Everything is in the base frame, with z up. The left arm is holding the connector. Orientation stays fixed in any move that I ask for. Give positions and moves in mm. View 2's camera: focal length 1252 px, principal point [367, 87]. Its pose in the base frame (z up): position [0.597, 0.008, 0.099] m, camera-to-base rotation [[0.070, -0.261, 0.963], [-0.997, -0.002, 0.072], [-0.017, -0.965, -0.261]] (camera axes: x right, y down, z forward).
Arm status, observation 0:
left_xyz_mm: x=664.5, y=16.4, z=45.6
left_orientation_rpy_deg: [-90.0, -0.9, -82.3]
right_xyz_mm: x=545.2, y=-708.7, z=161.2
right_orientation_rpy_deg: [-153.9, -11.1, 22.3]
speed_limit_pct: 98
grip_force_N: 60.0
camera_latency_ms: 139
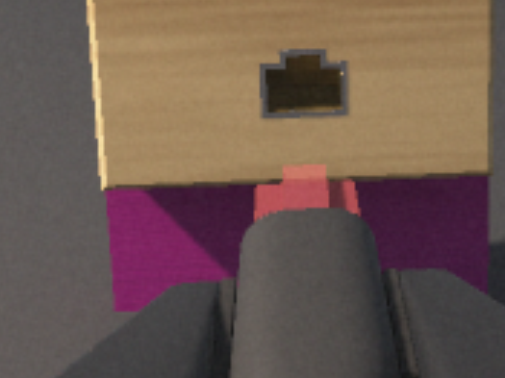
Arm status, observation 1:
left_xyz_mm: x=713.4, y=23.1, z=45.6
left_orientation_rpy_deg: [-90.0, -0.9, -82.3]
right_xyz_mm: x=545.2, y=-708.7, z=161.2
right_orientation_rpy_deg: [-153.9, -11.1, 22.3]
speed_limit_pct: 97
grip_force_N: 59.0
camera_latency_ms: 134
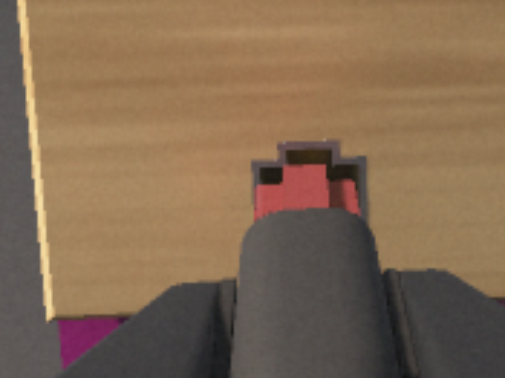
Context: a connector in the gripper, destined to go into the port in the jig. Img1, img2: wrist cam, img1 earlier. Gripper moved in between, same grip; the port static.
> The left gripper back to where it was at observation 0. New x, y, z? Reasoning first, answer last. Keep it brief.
Now at x=713.4, y=23.1, z=45.6
Move by x=-48.9, y=-6.7, z=0.0
x: 713.4 - 48.9 = 664.5
y: 23.1 - 6.7 = 16.4
z: 45.6 + 0.0 = 45.6
So: x=664.5, y=16.4, z=45.6
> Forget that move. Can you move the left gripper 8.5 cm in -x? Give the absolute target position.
x=628.4, y=23.1, z=45.6
